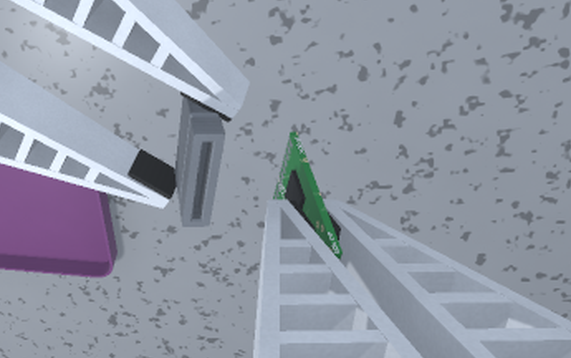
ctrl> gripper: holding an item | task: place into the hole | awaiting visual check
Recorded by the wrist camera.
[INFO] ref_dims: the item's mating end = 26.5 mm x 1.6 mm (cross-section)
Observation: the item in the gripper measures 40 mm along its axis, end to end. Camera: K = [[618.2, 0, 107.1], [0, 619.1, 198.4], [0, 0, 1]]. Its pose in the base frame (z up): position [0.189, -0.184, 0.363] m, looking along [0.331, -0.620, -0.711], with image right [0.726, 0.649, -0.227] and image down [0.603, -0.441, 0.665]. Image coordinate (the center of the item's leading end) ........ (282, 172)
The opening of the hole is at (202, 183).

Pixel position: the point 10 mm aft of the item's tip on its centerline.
(290, 199)
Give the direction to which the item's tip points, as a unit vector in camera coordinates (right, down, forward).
[0.00, -0.67, 0.74]
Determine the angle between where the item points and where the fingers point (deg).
18°
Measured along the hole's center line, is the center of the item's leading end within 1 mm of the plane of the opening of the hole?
Yes
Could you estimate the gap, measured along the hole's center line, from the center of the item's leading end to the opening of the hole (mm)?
0.6 mm
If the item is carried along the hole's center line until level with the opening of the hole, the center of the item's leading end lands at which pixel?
(281, 171)
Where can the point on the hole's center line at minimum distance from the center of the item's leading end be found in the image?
(202, 185)
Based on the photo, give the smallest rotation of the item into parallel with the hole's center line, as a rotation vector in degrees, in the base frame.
[1, 2, 0]
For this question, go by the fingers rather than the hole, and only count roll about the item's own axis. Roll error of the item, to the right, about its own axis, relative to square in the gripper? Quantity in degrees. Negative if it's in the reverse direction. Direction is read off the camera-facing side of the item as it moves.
0
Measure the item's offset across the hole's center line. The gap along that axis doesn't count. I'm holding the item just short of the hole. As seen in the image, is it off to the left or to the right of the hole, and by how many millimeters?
To the right, 20.3 mm
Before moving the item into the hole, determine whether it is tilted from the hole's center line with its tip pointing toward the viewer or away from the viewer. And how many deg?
Away, 2°
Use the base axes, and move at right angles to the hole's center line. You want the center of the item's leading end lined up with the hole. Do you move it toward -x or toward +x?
-x
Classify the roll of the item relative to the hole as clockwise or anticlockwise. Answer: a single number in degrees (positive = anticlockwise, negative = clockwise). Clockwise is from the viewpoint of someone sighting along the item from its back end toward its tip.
-1
